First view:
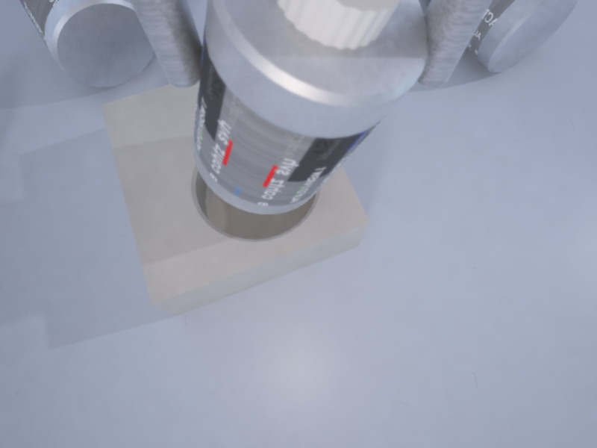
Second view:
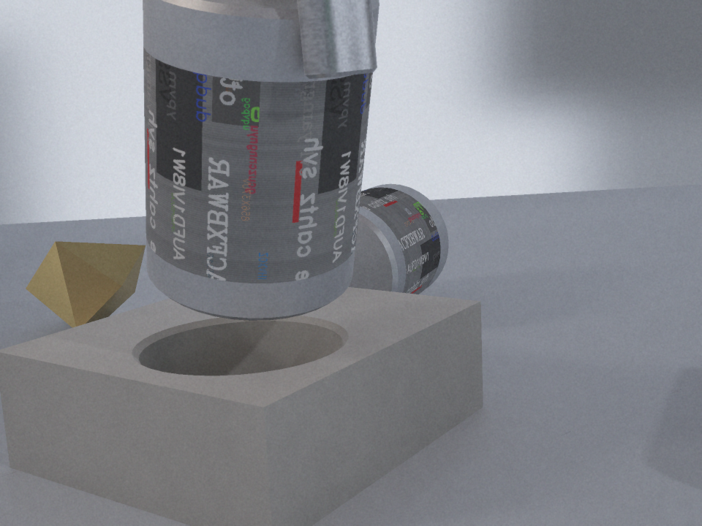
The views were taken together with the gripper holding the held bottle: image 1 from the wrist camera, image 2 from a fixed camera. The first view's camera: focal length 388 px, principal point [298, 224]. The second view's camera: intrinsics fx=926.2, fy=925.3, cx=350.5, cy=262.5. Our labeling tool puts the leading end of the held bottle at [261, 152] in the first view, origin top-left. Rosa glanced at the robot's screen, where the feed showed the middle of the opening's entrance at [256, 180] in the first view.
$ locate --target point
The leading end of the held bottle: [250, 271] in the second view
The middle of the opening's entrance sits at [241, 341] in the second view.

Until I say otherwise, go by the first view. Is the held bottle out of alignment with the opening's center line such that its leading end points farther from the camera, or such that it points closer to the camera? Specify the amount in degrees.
Farther, 6°
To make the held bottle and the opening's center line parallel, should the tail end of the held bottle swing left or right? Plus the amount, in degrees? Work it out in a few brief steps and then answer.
Leading end at [261, 152]
50 mm back along its center line: [292, 85]
If it were straight, that would be at [249, 76]
The difference has a component of 40.8 px right
At about 2.88 px/mm, that's 40.8 / 2.88 = 14.2 mm
Its tail end leans asin(14.2 / 50) = 16° that way, so its leading end points left
=> Left, 16°
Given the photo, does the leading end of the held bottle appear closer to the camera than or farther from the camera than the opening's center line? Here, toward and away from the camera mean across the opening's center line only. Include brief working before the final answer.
The first view: leading end at [261, 152], opening at [256, 180]
The second view: leading end at [250, 271], opening at [241, 341]
Let g be the gap along the axis, d the offset away from the first view's camera, and s the offset to the right in the first view
s ≈ 5.2 mm
In the first view it looks 11.9 mm out along the axis: 0.47 g + 0.88 d - 0.02 s = 11.9
In the second view it looks 21.1 mm out along the axis: 0.96 g + 0.17 d - 0.21 s = 21.1
Solving: g = 22.9 mm, d = 1.4 mm
=> Farther
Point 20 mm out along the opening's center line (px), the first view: [251, 160]
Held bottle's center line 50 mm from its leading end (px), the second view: [257, 115]
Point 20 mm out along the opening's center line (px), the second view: [236, 279]
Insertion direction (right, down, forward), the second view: [0.05, 0.98, 0.20]
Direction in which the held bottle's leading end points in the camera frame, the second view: [-0.09, 0.89, 0.45]
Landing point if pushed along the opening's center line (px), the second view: [255, 343]
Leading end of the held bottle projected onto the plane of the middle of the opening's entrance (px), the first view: [265, 175]
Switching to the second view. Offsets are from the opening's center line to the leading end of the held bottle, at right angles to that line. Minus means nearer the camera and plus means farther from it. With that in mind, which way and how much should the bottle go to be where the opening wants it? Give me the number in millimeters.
+3.1 mm
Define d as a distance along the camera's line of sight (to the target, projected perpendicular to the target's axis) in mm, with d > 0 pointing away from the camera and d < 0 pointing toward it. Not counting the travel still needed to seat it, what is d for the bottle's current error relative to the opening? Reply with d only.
-3.1
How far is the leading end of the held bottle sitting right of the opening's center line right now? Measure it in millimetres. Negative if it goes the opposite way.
4.4
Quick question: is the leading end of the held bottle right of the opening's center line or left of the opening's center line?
Right
